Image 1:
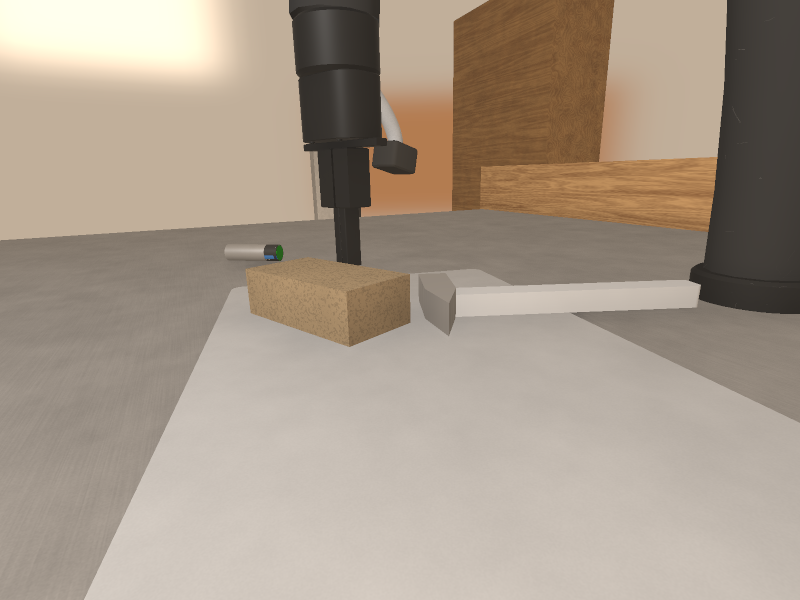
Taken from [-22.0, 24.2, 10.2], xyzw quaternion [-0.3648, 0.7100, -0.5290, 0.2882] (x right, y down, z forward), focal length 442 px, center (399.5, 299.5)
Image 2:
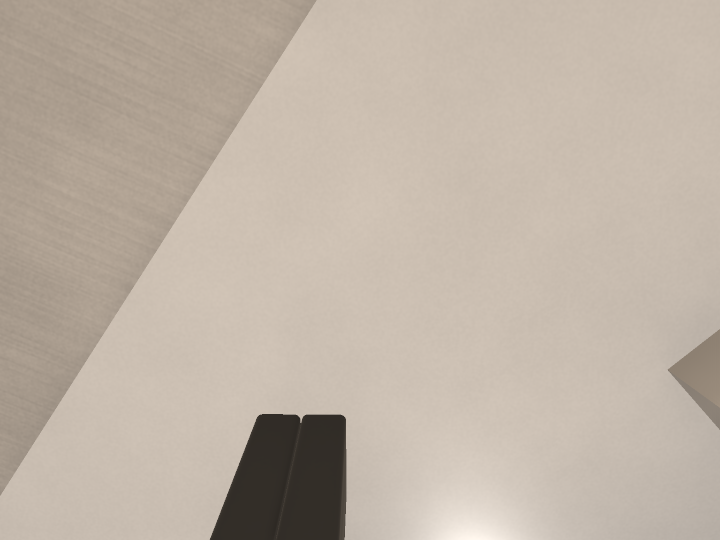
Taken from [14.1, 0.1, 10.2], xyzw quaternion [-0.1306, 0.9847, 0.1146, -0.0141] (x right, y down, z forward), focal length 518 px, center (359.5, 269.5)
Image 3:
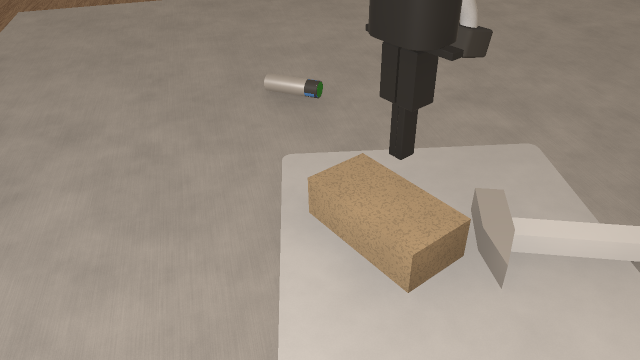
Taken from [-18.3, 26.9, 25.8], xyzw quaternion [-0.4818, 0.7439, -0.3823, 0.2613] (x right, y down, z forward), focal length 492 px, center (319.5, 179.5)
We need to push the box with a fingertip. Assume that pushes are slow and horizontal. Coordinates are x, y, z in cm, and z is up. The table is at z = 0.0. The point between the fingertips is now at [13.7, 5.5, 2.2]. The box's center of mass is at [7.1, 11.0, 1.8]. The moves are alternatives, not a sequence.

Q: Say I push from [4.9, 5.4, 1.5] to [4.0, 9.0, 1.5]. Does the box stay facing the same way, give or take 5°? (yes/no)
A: no

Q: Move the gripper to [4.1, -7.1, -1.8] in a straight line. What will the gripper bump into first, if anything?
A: The table

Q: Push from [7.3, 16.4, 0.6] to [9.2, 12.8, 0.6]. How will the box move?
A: It slides, and turns clockwise by about 20° (seen from above).

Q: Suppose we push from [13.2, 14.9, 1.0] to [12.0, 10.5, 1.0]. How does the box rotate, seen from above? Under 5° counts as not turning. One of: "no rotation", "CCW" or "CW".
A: CW

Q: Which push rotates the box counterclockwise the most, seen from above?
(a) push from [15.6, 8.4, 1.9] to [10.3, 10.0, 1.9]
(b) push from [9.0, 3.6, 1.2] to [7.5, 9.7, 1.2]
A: (a)

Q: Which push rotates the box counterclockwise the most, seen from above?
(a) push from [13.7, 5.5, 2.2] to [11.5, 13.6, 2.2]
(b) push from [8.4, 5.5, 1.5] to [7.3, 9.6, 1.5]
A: (a)

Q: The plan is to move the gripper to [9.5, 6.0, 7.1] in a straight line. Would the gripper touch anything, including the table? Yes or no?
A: No

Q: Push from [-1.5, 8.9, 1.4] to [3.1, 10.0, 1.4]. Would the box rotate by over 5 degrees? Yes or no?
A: No

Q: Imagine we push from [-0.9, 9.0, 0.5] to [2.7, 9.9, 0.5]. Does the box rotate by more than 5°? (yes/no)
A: no

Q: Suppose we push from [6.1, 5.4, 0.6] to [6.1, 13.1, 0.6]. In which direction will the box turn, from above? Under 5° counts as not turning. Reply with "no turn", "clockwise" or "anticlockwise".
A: clockwise

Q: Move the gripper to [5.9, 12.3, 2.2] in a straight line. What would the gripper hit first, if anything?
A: The box
